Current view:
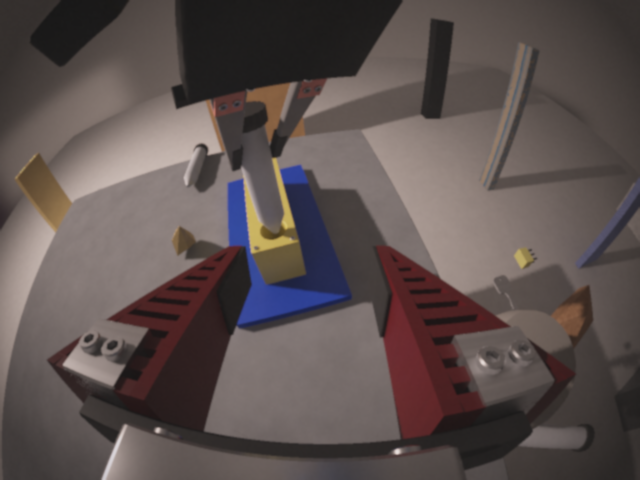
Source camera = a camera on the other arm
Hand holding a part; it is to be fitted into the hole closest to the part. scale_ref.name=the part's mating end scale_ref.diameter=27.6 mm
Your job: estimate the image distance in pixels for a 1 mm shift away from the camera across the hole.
0.7

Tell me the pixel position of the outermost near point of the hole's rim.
(276, 238)

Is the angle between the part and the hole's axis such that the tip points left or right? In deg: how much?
0.0 degrees

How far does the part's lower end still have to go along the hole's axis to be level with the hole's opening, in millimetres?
0.4 mm

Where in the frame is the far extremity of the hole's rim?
(270, 220)

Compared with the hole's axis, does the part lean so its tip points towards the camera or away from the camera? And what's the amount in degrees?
0.0 degrees

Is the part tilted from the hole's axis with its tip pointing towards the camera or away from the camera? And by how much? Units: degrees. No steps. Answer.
0.0 degrees

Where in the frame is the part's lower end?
(275, 231)

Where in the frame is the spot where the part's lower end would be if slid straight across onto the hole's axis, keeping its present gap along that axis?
(273, 229)

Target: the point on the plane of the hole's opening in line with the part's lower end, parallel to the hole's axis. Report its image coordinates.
(275, 231)

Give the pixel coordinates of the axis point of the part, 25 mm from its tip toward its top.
(271, 214)

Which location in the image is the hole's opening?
(273, 229)

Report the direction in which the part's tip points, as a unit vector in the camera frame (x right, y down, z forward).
[0.06, 0.63, 0.78]

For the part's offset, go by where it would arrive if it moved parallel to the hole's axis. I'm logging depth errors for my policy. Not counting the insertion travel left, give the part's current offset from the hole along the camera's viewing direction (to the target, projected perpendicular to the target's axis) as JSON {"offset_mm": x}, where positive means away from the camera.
{"offset_mm": -4.4}

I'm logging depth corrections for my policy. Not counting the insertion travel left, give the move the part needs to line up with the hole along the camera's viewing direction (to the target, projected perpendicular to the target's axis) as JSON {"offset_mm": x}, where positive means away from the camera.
{"offset_mm": 4.4}

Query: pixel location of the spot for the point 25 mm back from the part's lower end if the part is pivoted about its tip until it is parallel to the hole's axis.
(271, 214)
